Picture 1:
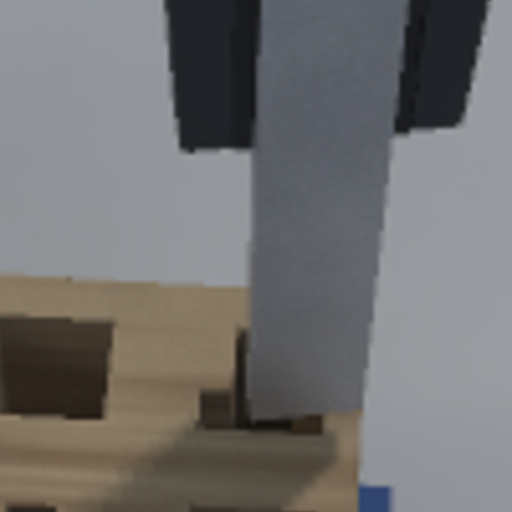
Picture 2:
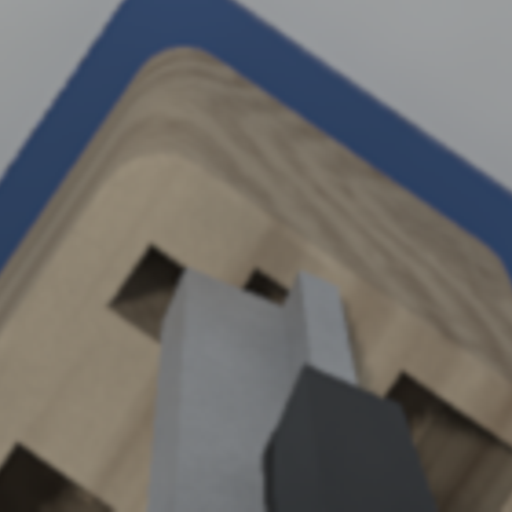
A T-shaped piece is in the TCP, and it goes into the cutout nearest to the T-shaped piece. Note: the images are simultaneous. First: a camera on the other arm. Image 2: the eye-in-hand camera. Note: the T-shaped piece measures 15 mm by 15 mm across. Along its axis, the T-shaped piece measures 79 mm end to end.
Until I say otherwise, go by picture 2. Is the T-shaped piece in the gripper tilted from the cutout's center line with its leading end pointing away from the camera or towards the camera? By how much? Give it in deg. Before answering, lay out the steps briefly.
If it were straight, the T-shaped piece would be seen about 19° from end-on
It's seen about 20° from end-on
Its rear end leans 20 - 19 = 1° away from the camera, so its leading end points towards the camera
=> towards, 1 degree
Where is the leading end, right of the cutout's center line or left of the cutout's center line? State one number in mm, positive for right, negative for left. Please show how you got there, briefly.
Leading end at (241, 321), cutout at (194, 321)
Gap along the axis ≈ 6.3 mm
Pushed straight in, it lands at (242, 301)
Its miss has a component of 46.8 px right
Scale that way ≈ 9.36 px/mm
Offset = 46.8 / 9.36 = 5.0 mm
=> +5.0
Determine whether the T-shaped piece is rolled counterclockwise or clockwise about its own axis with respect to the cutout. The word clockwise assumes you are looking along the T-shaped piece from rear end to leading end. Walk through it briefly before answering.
Across its leading end, its midline runs from (180, 294) to (303, 348)
Matched to the cutout, that would run from (186, 283) to (296, 359)
So it's rolled about 11° counterclockwise
=> counterclockwise
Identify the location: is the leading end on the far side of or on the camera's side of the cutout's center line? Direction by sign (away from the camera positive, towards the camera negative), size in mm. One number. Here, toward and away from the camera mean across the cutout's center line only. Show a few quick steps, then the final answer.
Picture 2: leading end at (241, 321), cutout at (194, 321)
Picture 1: leading end at (298, 371), cutout at (263, 379)
Let g be the gap along the axis, d the offset away from picture 2's camera, and s the offset to the right in picture 2
s ≈ 5.0 mm
In picture 2 it looks -0.5 mm out along the axis: 0.33 g + 0.94 d - 0.03 s = -0.5
In picture 1 it looks 1.2 mm out along the axis: 0.6 g - 0.39 d - 0.7 s = 1.2
Solving: g = 6.2 mm, d = -2.5 mm
=> -2.5
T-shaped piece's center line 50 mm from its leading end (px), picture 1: (315, 104)
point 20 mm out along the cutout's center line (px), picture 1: (266, 283)
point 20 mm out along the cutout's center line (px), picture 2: (186, 394)
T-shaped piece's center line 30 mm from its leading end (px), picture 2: (246, 448)
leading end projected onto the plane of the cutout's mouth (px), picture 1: (297, 399)
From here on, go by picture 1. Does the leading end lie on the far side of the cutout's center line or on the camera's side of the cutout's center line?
camera's side
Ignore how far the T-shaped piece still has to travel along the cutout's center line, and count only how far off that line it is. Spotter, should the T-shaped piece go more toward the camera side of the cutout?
No
